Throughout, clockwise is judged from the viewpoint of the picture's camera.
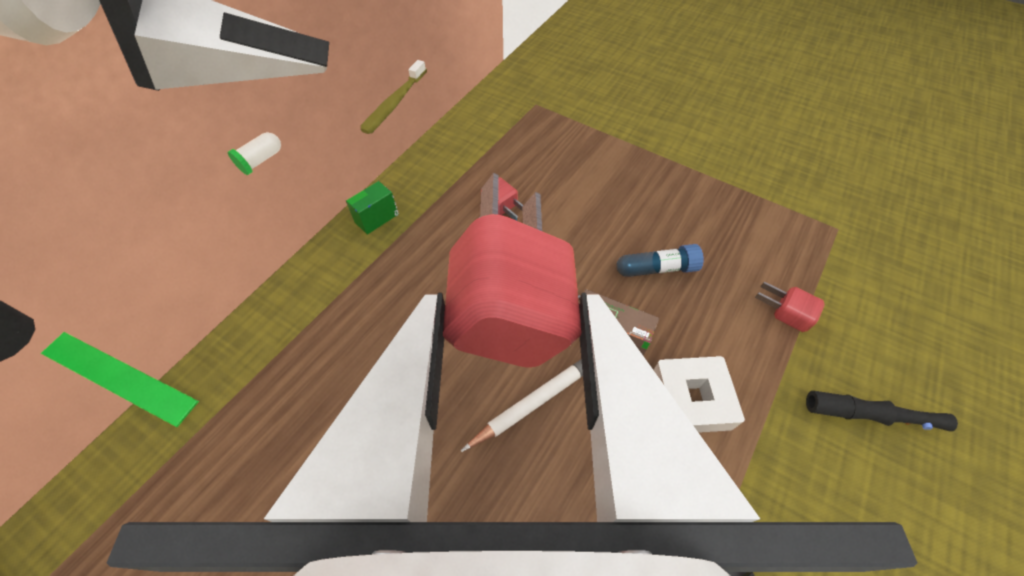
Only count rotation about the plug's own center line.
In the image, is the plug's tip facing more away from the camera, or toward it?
Away
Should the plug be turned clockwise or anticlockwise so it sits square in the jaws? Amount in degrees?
32° anticlockwise
